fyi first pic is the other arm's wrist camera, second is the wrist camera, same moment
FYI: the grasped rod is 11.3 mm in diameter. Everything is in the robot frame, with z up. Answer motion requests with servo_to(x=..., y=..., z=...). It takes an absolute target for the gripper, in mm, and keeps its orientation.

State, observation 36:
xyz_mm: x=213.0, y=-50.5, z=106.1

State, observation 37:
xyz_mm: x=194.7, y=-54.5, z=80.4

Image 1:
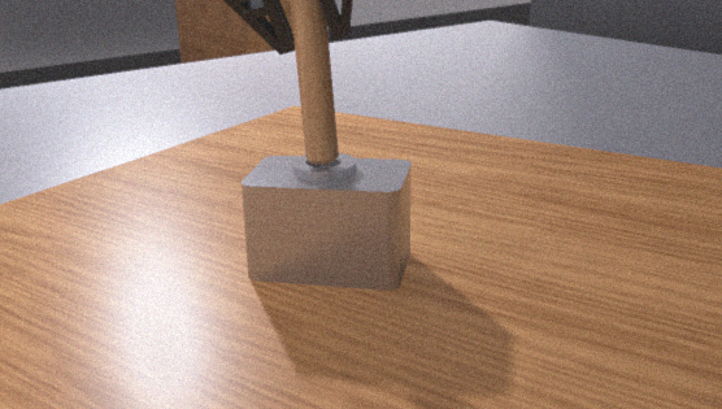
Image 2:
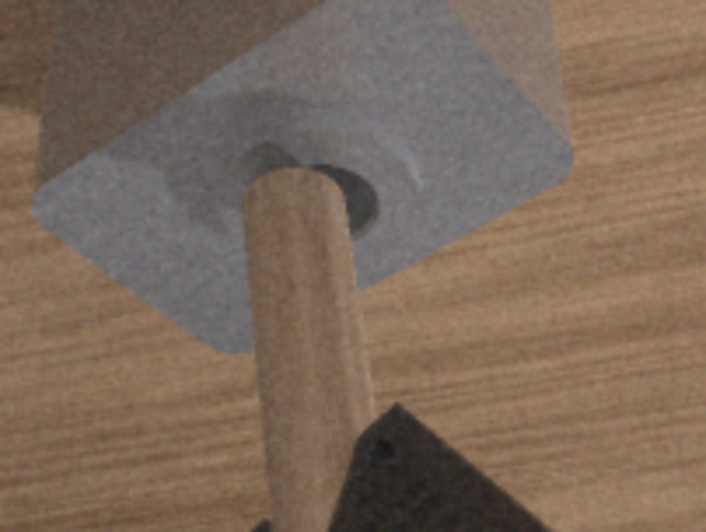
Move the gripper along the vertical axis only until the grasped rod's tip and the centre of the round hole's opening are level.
servo_to(x=194.7, y=-54.5, z=78.9)

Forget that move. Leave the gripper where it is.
servo_to(x=194.7, y=-54.5, z=80.4)

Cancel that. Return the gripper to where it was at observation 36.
servo_to(x=213.0, y=-50.5, z=106.1)
